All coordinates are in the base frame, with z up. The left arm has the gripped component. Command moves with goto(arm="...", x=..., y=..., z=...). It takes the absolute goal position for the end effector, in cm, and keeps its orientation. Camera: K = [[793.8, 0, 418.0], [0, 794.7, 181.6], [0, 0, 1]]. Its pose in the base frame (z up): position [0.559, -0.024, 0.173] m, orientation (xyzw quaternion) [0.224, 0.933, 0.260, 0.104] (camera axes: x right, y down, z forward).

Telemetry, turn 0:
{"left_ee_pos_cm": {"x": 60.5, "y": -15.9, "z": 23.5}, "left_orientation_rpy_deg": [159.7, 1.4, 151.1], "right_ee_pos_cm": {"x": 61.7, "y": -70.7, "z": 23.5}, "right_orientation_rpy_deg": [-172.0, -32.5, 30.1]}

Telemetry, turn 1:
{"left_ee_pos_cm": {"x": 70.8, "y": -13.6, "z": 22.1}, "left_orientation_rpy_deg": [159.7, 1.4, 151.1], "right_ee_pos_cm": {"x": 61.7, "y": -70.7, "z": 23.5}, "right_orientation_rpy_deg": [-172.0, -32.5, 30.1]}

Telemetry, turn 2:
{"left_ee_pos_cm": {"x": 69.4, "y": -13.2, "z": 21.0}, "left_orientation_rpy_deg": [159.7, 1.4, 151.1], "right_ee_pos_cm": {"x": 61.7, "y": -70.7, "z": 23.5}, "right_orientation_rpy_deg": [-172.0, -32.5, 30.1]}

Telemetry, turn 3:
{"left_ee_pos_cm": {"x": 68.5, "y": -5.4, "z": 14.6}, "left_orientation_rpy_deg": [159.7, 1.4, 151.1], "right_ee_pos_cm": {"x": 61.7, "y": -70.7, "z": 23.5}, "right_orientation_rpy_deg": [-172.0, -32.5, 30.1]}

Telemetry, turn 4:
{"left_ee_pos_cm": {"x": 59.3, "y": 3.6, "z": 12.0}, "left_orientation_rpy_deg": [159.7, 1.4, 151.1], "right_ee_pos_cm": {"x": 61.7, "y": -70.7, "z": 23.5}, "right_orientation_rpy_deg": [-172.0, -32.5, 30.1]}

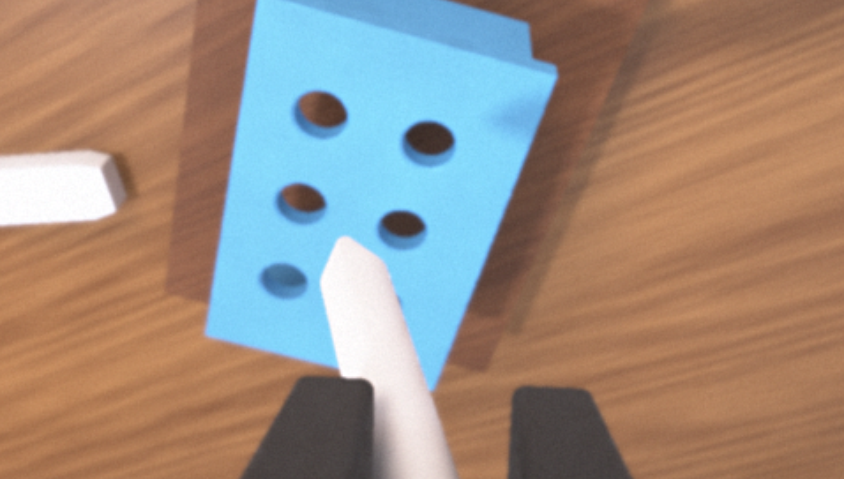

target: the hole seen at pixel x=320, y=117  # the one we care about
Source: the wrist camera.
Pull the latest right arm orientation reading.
[-172.0, -32.5, 30.1]

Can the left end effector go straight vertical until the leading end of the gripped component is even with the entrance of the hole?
goto(arm="left", x=59.3, y=3.6, z=8.3)

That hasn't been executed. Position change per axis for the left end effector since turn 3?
{"x": -9.2, "y": 9.0, "z": -2.6}

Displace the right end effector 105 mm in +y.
goto(arm="right", x=61.7, y=-60.2, z=23.5)
